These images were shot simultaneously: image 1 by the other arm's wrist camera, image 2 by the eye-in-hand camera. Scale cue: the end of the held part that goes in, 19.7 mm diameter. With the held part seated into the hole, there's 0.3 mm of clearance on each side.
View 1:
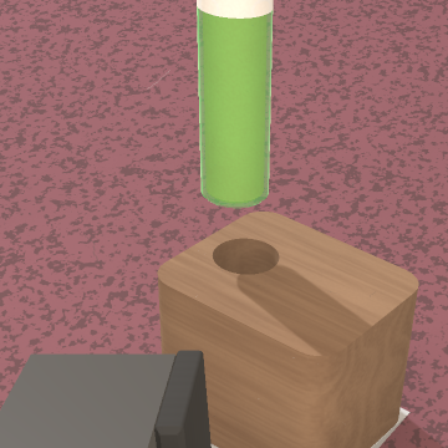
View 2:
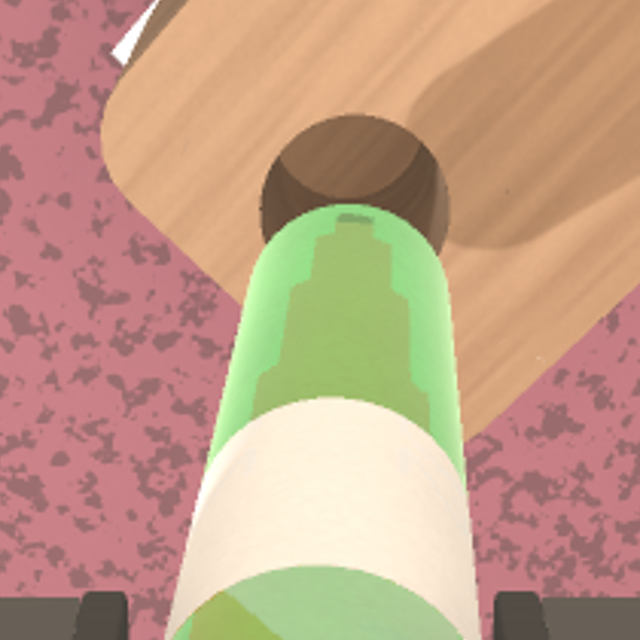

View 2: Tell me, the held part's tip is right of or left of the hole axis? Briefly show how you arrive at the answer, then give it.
Leading end at (348, 303), hole at (354, 213)
Gap along the axis ≈ 20.6 mm
Pushed straight in, it lands at (345, 245)
Its miss has a component of 9.5 px left
Scale that way ≈ 9.29 px/mm
Offset = 9.5 / 9.29 = 1.0 mm
Answer: Left

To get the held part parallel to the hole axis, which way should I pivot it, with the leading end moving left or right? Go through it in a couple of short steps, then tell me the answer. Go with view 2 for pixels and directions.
Leading end at (348, 303)
50 mm back along its center line: (333, 510)
If it were straight, that would be at (360, 508)
The difference has a component of 27.2 px left
At about 13.57 px/mm, that's 27.2 / 13.57 = 2.0 mm
Its rear end leans asin(2.0 / 50) = 2° that way, so its leading end points right
Answer: Left

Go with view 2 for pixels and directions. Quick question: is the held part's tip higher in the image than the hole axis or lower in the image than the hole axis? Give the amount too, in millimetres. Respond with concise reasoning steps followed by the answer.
Leading end at (348, 303), hole at (354, 213)
Gap along the axis ≈ 20.6 mm
Pushed straight in, it lands at (345, 245)
Its miss has a component of 32.2 px down in the image
Scale that way ≈ 9.39 px/mm
Offset = 32.2 / 9.39 = 3.4 mm
Answer: Lower, 3.4 mm
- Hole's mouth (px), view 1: (246, 256)
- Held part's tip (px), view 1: (235, 193)
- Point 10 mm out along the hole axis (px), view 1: (246, 227)
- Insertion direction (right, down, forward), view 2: [0.00, -0.52, 0.85]
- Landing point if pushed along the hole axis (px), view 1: (234, 254)
